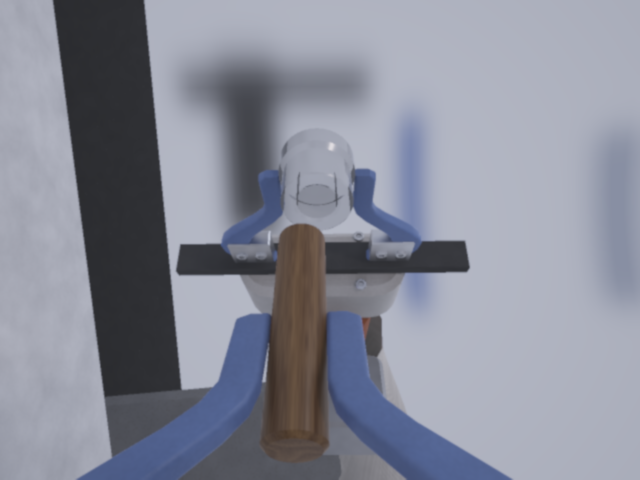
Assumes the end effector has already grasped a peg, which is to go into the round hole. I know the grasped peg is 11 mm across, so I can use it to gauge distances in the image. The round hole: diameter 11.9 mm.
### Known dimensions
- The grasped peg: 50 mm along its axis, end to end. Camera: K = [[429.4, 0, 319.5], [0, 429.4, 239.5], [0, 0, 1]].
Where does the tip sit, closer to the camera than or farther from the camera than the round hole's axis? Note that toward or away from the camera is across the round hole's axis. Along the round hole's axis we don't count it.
Closer

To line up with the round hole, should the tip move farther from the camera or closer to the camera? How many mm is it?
Farther, 5.5 mm

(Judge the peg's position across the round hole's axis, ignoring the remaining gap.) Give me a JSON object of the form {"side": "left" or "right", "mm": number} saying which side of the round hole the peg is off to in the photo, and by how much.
{"side": "left", "mm": 3.8}

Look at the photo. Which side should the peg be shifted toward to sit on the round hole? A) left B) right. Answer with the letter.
B

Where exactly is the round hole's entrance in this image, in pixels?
(317, 203)

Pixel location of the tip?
(301, 238)

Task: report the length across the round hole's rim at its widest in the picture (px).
41 px

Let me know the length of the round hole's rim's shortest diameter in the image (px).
33 px

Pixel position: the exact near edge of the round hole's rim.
(317, 186)

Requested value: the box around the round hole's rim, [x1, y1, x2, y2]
[296, 186, 337, 219]

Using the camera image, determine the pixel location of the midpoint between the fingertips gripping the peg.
(299, 318)

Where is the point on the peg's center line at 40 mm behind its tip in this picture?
(296, 393)

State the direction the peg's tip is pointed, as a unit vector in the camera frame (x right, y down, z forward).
[-0.01, -0.67, 0.74]

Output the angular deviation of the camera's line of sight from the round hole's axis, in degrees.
37.3°

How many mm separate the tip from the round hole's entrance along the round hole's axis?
20.9 mm

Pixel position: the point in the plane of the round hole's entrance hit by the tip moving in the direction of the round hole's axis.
(303, 187)
